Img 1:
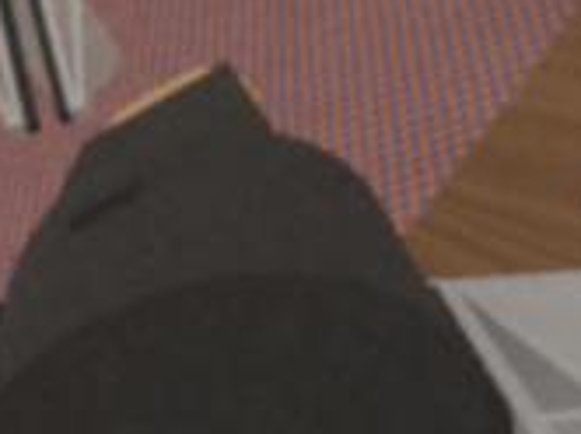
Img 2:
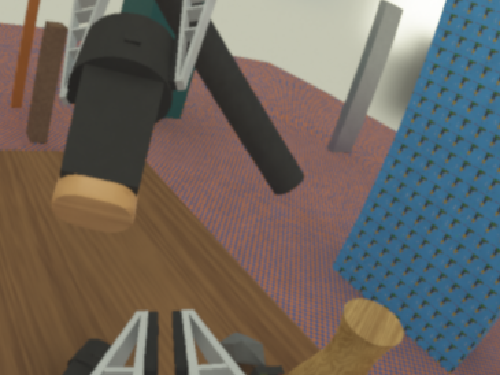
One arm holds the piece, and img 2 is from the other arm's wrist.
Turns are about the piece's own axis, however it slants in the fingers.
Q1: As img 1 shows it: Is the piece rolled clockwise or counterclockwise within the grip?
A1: Counterclockwise

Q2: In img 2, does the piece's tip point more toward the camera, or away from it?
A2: Toward

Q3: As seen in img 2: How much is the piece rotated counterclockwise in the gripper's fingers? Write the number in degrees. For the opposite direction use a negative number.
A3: -29

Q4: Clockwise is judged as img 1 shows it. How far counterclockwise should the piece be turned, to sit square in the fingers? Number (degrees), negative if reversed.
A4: -29

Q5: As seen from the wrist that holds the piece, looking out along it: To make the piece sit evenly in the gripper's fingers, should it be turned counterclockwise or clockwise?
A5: Clockwise
